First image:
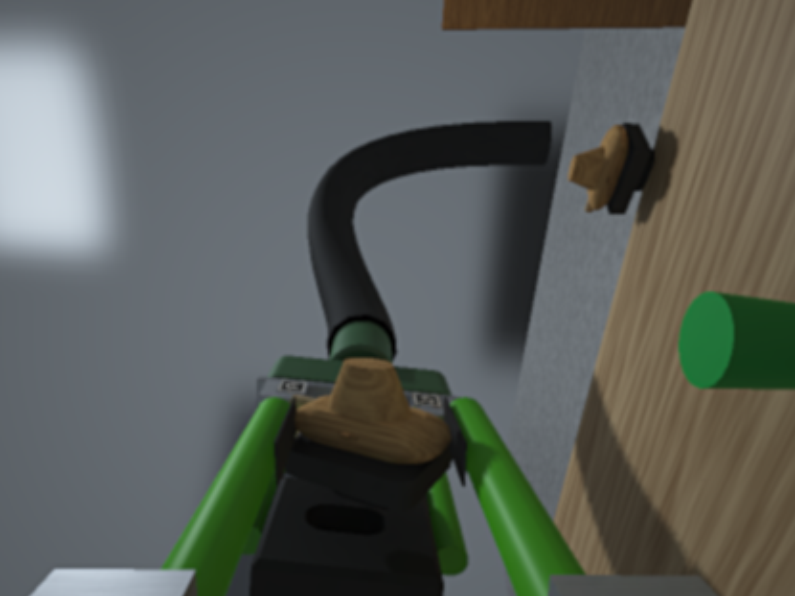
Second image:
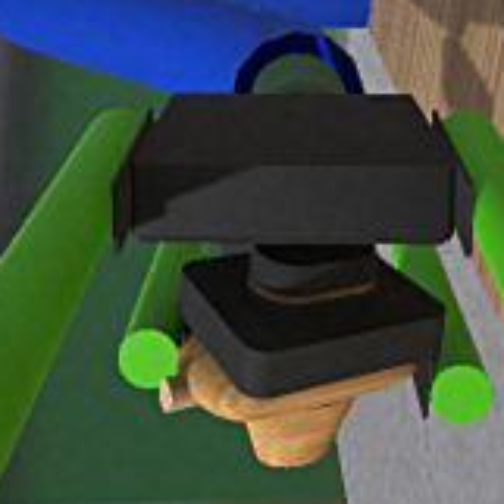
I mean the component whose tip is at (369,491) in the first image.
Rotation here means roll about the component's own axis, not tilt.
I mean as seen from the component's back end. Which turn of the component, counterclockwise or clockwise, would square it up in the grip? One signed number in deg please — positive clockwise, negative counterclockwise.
-30

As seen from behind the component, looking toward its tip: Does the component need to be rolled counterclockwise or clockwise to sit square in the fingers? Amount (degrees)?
30 degrees counterclockwise
